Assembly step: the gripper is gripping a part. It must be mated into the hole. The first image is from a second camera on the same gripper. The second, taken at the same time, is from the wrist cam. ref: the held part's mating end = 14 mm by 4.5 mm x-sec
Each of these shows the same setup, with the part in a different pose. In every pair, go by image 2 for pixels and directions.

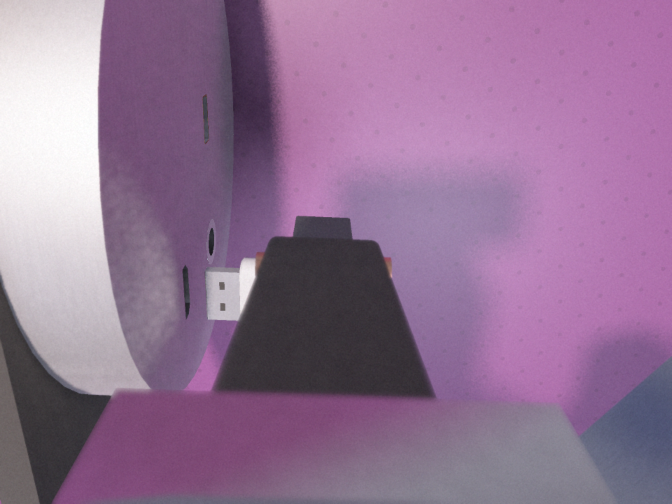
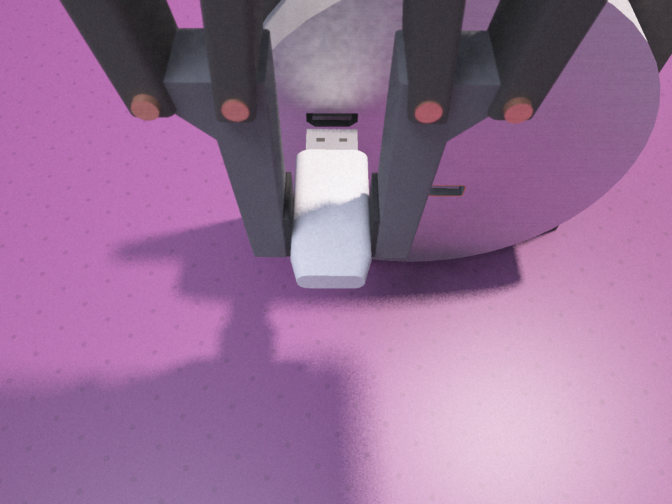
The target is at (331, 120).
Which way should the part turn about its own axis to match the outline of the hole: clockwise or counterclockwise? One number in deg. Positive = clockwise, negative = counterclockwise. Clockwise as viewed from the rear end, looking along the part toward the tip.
0
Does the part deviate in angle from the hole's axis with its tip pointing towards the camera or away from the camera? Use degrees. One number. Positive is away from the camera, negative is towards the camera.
0
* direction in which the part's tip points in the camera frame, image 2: [0.00, -0.85, 0.52]

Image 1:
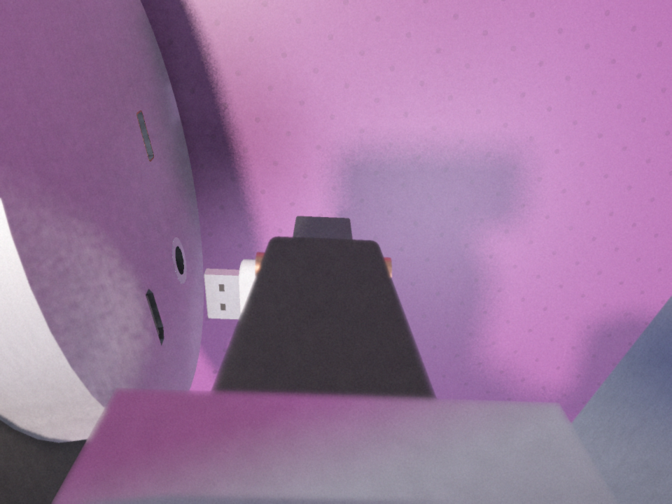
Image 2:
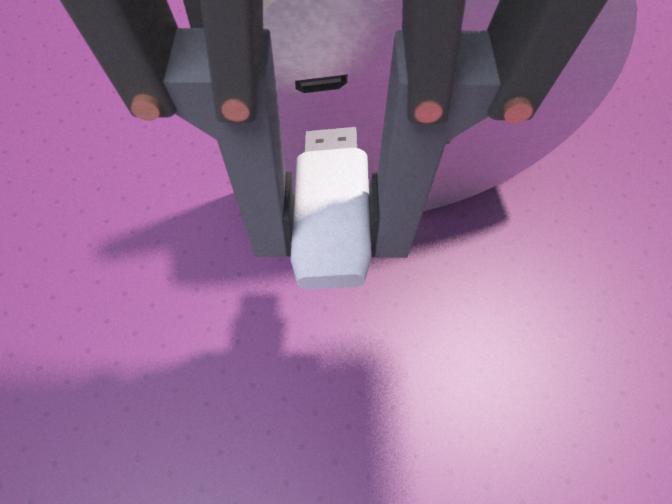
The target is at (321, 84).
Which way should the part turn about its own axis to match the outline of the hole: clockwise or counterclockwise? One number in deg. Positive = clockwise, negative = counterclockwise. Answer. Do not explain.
8
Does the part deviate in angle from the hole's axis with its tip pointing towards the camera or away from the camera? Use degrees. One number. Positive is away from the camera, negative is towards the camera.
6
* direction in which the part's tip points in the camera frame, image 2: [0.00, -0.85, 0.52]

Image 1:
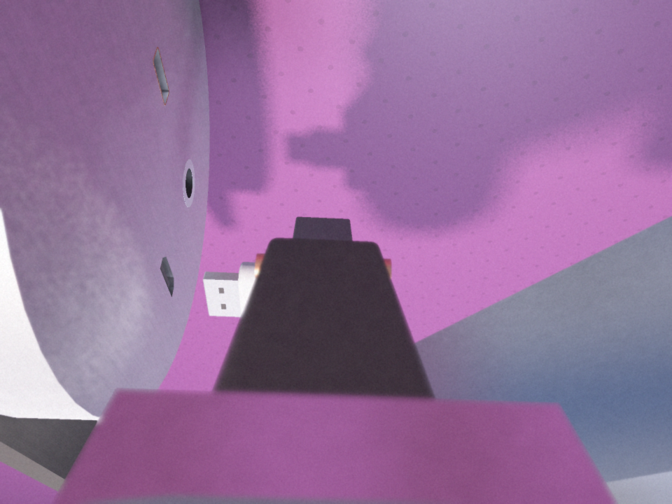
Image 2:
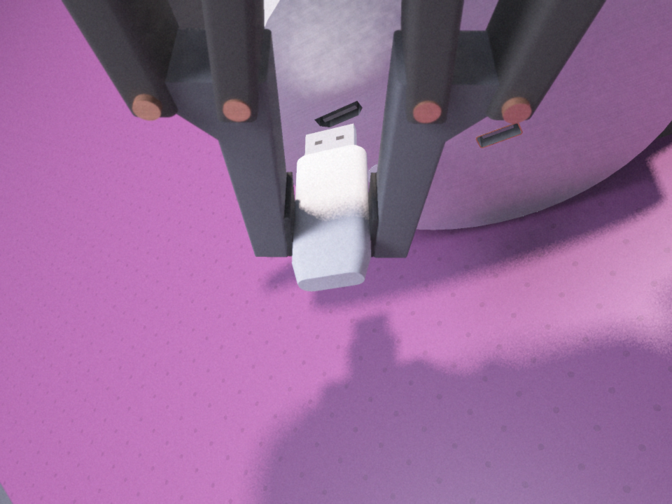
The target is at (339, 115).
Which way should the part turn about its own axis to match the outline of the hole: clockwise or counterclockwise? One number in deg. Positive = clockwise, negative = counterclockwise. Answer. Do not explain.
-12
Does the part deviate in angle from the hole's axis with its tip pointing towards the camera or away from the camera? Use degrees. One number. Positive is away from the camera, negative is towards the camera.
0
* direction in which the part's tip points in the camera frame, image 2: [0.00, -0.85, 0.52]

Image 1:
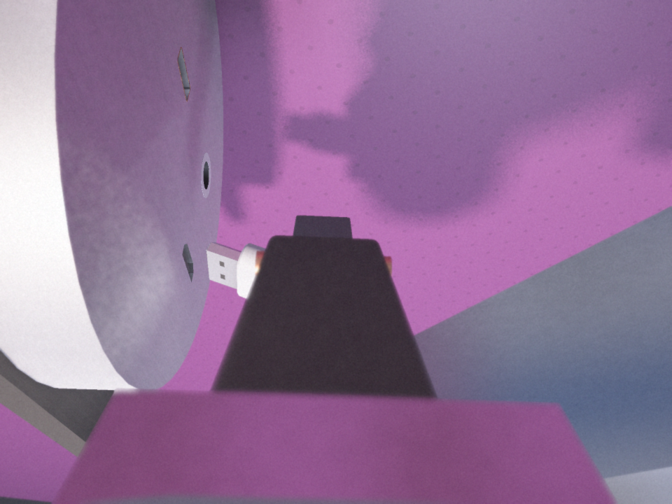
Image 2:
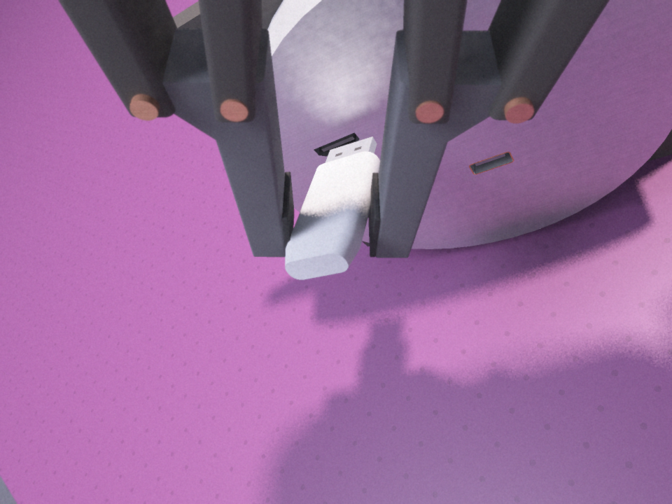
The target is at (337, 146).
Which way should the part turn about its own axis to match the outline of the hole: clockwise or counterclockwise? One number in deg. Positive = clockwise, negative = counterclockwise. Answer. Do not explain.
-2
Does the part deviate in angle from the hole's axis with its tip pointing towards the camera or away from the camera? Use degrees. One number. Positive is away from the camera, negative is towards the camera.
12
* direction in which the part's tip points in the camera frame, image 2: [0.22, -0.71, 0.67]

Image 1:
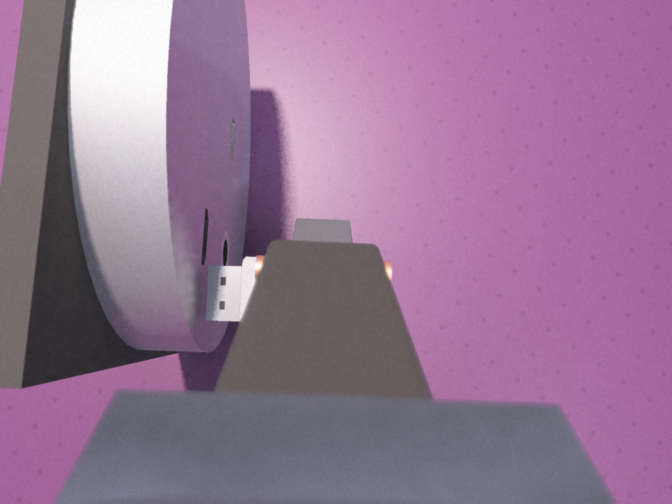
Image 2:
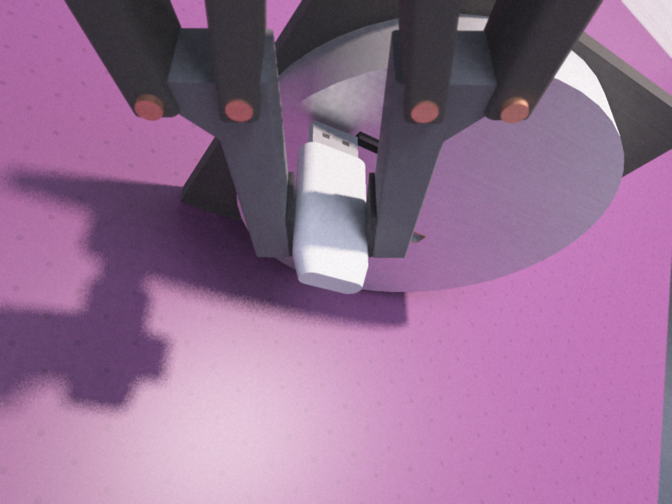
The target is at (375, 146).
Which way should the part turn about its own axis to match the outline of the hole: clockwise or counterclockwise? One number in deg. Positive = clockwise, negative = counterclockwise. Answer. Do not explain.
3
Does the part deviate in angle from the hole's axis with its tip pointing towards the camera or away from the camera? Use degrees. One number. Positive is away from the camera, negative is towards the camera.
-1
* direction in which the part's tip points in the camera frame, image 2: [0.01, -0.86, 0.50]
